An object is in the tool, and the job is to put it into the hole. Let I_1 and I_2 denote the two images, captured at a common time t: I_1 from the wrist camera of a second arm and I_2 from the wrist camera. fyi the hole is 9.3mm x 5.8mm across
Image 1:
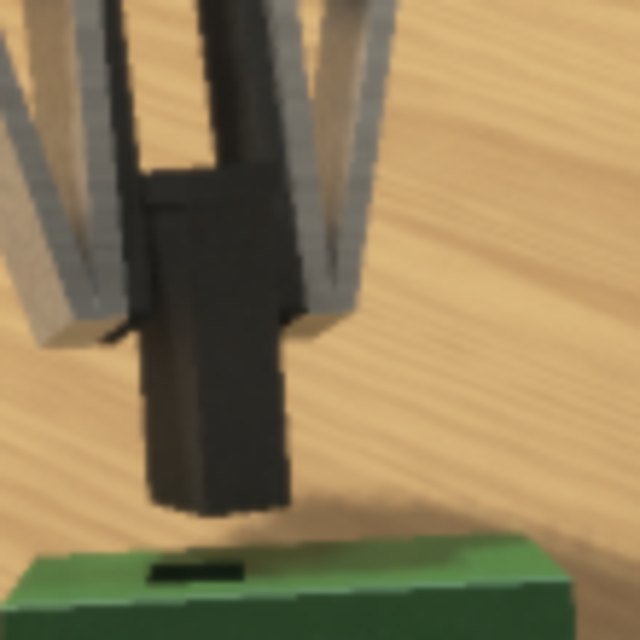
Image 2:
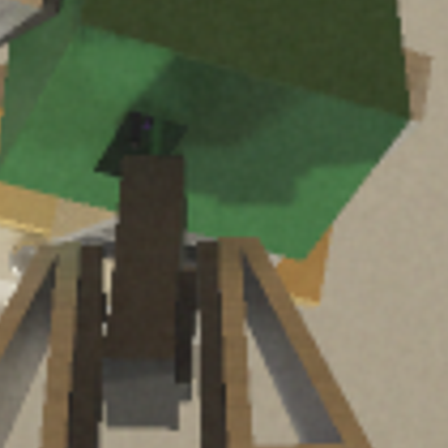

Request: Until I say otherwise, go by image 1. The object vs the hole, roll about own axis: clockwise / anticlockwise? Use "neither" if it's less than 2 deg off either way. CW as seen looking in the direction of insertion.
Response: anticlockwise
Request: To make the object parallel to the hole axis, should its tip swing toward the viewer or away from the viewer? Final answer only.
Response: toward
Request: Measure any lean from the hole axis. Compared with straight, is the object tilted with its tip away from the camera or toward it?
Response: It's tilted with its tip away from the camera.
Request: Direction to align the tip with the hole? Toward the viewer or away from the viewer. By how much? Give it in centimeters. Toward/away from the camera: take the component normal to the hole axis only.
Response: 0.0 cm
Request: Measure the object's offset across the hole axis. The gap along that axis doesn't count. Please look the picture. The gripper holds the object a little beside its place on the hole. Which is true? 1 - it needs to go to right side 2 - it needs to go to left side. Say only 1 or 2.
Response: 2
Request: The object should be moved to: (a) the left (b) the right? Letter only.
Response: a
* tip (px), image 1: (219, 506)
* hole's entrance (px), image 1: (196, 572)
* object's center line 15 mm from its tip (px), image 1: (202, 254)
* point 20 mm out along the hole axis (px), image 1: (184, 234)
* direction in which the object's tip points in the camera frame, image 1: [0.07, 1.00, -0.06]
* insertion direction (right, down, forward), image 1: [0.04, 0.99, -0.11]
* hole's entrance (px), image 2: (140, 149)
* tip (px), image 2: (155, 184)
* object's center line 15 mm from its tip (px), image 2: (144, 336)
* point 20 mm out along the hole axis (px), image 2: (133, 345)
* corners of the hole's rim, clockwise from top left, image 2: (129, 109), (189, 126), (150, 186), (92, 171)
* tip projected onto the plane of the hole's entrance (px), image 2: (156, 150)
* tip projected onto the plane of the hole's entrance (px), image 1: (221, 570)
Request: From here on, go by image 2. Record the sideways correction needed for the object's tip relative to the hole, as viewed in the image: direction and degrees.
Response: Left, 2°
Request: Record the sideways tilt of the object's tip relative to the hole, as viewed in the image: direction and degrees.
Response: Right, 2°
